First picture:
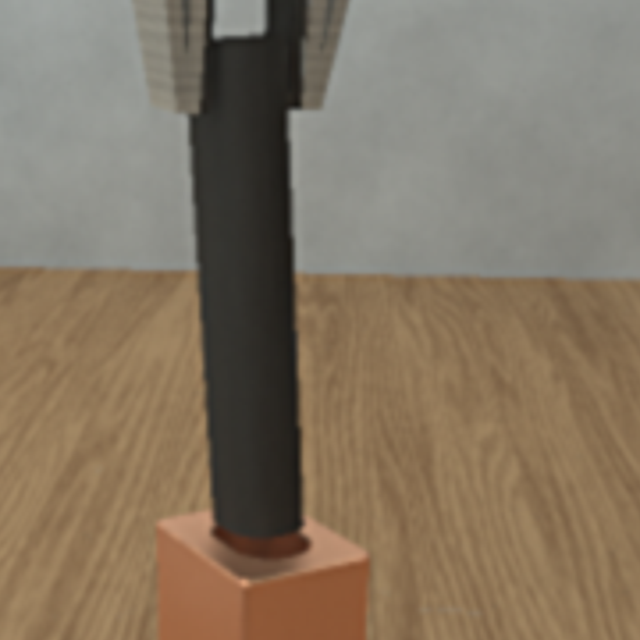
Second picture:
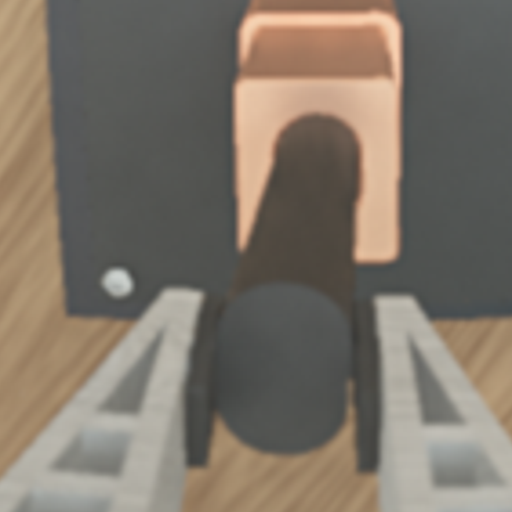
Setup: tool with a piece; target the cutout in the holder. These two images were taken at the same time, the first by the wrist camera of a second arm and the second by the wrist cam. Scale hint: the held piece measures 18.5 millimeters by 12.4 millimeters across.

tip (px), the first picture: x=257, y=521
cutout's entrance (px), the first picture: x=260, y=536
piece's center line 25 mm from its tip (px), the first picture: x=250, y=371
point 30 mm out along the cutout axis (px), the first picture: x=264, y=358
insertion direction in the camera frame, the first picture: [0.00, 0.92, 0.39]
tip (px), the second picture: x=317, y=172
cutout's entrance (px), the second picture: x=317, y=173
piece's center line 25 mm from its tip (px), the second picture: x=309, y=220
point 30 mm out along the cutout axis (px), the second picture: x=314, y=249
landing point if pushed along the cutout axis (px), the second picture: x=318, y=167
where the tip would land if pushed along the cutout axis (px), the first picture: x=257, y=534
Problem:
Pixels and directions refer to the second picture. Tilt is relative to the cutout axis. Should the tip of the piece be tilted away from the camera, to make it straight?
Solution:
No
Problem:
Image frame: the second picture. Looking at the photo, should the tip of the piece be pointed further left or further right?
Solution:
It should be pointed further left.
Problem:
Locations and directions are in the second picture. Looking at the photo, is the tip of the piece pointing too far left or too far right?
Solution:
It's pointing too far right.
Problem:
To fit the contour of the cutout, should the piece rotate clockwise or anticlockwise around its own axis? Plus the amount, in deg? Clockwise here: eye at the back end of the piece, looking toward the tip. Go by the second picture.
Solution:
2.5 deg anticlockwise
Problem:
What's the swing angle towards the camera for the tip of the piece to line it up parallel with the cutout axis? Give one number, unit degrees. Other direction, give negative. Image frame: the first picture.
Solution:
-3.4
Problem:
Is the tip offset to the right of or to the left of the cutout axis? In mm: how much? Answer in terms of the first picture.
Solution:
0.5 mm left
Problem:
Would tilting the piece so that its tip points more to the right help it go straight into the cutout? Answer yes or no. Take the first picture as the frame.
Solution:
no
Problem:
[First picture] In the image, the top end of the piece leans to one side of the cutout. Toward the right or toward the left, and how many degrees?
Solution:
Toward the left, 3.7°
